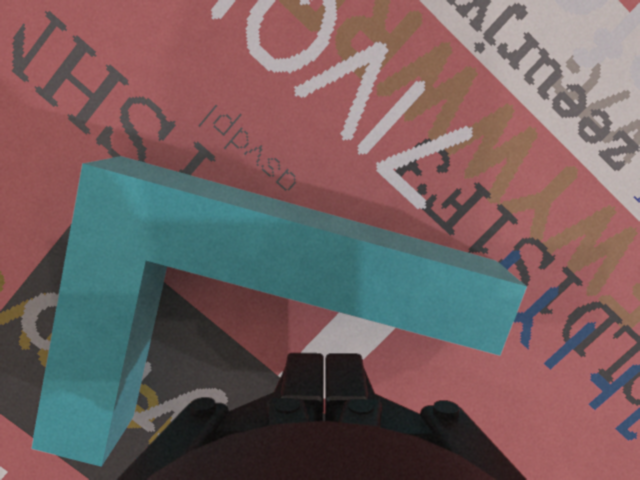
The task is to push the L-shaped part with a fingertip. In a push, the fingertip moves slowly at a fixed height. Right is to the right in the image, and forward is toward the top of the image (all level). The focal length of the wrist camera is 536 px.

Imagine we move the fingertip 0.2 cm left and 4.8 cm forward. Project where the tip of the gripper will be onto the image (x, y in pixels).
(315, 185)

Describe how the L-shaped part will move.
It slides, and turns counterclockwise by about 35° (seen from above).

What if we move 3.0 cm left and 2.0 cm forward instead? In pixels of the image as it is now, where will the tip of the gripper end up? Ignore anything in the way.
(191, 311)
